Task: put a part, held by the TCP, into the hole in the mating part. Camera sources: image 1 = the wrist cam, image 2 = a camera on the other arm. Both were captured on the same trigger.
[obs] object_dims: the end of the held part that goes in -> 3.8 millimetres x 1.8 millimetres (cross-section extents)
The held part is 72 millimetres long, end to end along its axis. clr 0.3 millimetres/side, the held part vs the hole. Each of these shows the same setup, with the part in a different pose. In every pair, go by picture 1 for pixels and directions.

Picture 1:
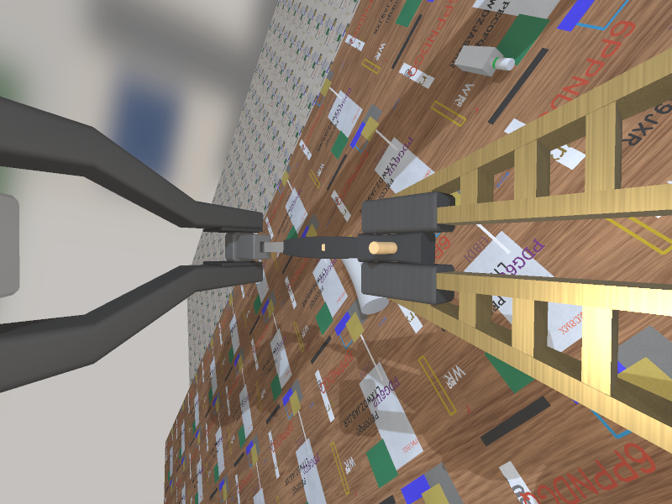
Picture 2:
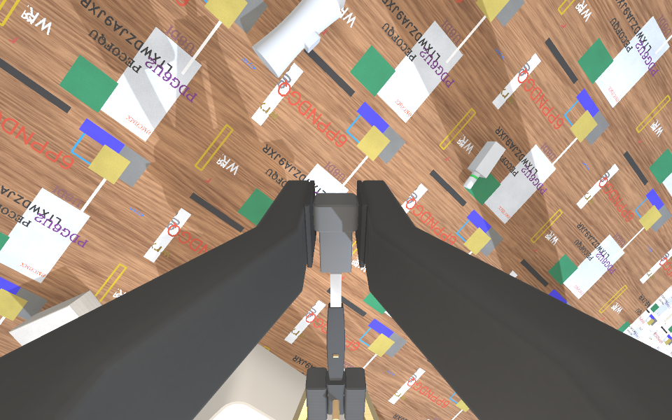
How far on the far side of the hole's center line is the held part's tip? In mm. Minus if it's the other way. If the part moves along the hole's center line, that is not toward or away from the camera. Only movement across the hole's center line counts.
0
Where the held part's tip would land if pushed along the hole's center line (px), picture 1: (262, 247)

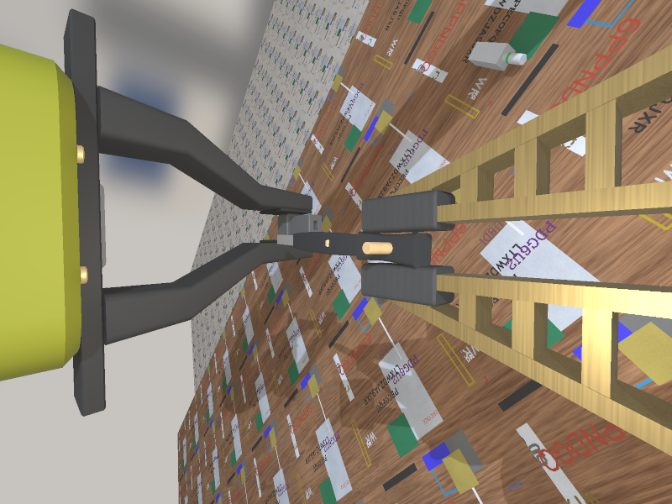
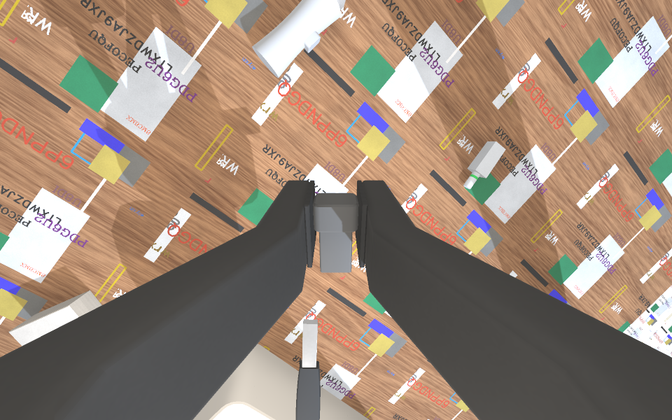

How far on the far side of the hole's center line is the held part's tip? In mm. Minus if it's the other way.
-22
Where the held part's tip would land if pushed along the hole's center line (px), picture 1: (276, 239)

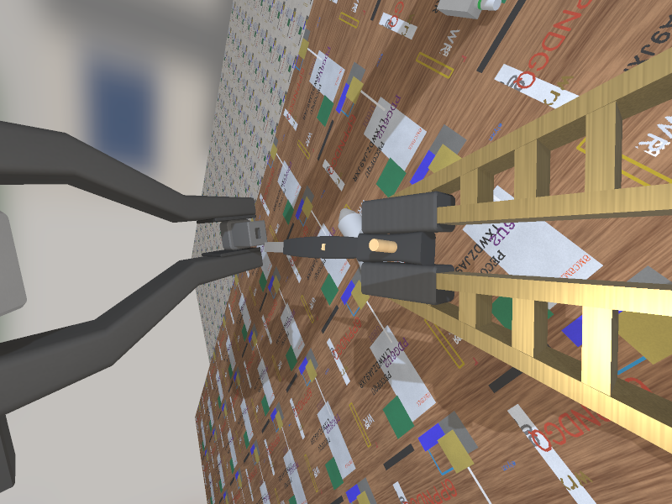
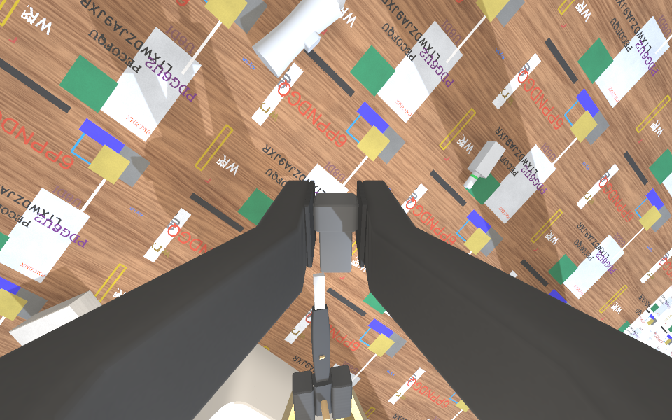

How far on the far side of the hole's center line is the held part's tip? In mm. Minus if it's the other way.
1
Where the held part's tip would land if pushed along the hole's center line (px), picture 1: (261, 247)

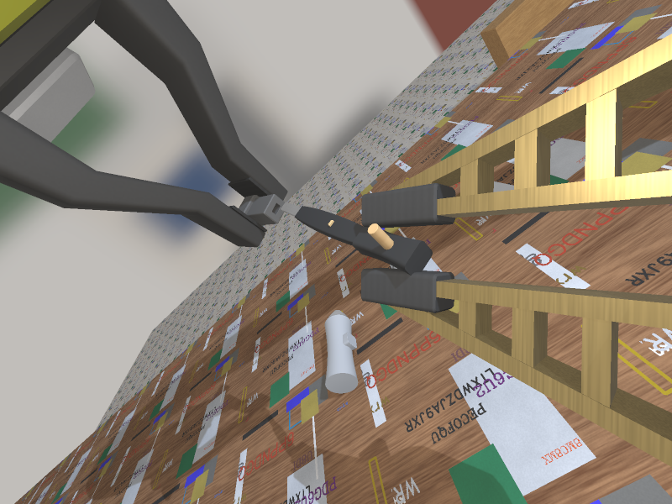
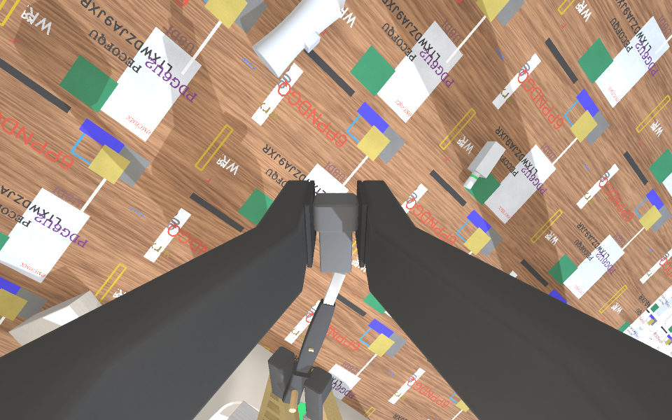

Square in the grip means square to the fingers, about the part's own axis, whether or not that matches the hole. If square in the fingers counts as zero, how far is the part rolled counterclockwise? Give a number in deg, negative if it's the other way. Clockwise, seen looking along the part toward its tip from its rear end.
-32

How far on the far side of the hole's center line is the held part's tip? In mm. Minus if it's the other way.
2
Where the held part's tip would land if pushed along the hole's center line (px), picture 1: (280, 207)

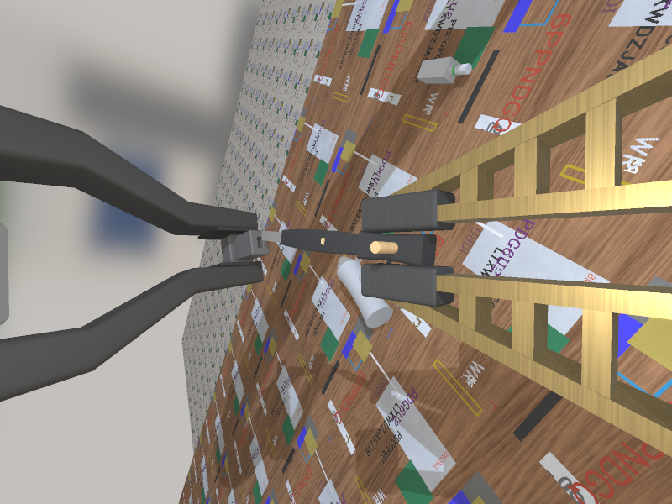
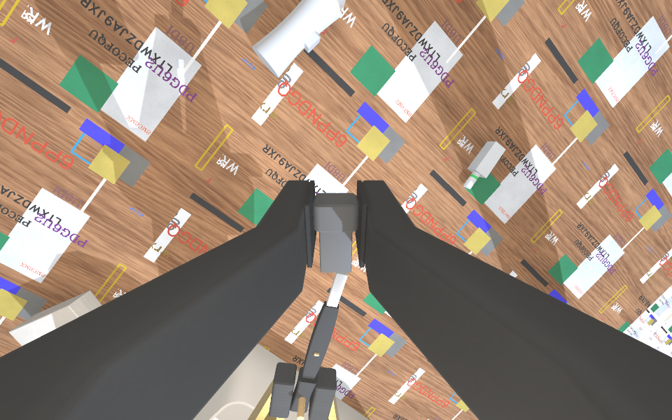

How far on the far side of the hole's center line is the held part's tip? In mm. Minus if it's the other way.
1
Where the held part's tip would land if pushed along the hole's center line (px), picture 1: (259, 236)
